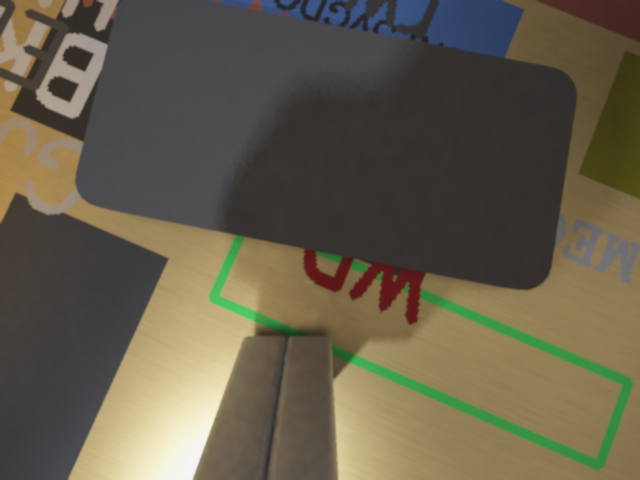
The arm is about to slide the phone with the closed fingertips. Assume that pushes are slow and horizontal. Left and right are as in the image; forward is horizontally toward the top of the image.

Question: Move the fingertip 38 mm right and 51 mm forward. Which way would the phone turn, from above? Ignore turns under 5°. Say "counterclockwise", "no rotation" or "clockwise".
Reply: counterclockwise

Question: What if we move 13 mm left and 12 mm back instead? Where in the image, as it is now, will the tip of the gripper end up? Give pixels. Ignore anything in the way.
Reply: (246, 402)

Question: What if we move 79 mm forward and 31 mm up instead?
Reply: (278, 80)

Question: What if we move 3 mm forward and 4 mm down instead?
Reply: (288, 352)

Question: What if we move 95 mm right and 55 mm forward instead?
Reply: (570, 197)
